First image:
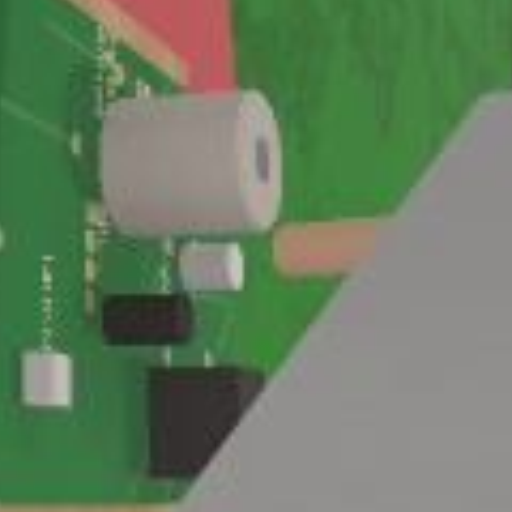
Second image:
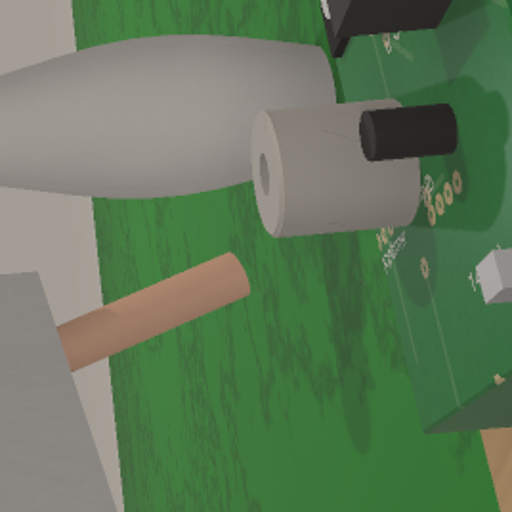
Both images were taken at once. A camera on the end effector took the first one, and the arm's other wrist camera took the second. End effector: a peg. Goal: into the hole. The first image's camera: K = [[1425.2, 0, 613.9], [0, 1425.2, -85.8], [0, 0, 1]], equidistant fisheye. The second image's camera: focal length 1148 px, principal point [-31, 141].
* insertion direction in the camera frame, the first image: [-0.99, 0.09, 0.04]

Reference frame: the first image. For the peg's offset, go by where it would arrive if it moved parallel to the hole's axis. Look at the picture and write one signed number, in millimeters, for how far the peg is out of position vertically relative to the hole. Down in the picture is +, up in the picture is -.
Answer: +7.6 mm

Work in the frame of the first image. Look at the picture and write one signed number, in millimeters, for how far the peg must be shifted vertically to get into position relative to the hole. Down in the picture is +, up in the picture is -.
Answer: -7.6 mm

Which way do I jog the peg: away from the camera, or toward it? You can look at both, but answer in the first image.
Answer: away

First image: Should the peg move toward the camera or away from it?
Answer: away
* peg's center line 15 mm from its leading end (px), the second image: [82, 341]
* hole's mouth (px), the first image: [262, 160]
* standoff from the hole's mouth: 6.3 mm
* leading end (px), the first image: [287, 250]
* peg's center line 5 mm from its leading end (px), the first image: [341, 246]

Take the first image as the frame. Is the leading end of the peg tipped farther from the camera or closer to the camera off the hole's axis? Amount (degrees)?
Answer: farther, 19 degrees

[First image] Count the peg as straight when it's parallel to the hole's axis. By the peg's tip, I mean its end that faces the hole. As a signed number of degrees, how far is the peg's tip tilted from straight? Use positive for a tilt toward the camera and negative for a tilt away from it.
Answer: -19°
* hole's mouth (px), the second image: [264, 174]
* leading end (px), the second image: [238, 273]
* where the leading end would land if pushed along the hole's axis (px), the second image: [310, 267]
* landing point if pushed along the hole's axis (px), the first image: [212, 254]
